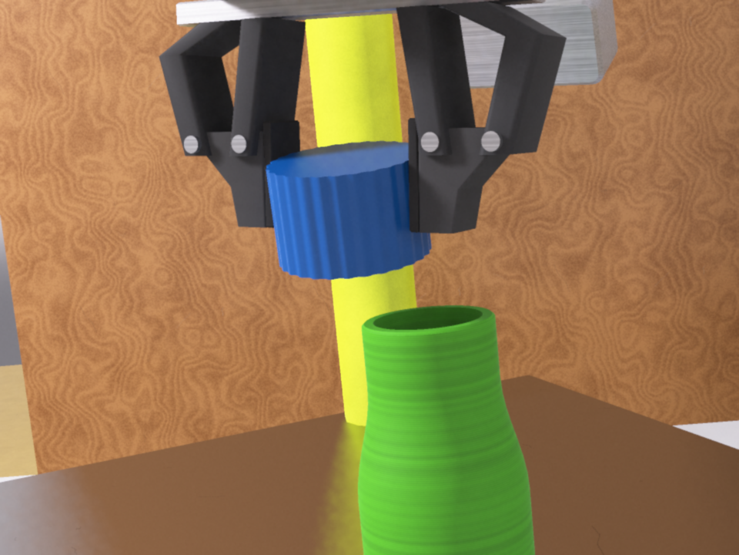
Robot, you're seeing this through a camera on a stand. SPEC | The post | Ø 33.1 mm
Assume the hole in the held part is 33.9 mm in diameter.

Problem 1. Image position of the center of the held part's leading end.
(355, 254)

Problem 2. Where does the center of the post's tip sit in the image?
(427, 318)

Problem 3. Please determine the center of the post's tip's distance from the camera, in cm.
28.3 cm

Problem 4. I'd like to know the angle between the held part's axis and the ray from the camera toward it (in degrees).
73.5°

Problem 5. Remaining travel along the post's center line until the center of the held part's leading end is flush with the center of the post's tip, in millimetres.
16.3 mm

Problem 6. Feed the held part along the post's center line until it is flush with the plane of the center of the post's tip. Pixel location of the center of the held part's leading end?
(361, 318)

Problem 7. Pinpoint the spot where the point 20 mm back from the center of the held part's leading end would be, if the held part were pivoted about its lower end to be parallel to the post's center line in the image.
(347, 175)

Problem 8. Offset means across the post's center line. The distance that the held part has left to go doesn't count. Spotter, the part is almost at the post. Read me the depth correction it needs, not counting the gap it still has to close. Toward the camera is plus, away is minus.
+7.9 mm

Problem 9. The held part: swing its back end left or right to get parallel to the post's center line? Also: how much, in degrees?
right, 0.9°

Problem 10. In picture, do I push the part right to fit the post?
Yes

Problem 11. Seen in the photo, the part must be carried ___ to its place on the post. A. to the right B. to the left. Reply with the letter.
A

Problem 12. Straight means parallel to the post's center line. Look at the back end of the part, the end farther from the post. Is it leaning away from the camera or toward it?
Toward it
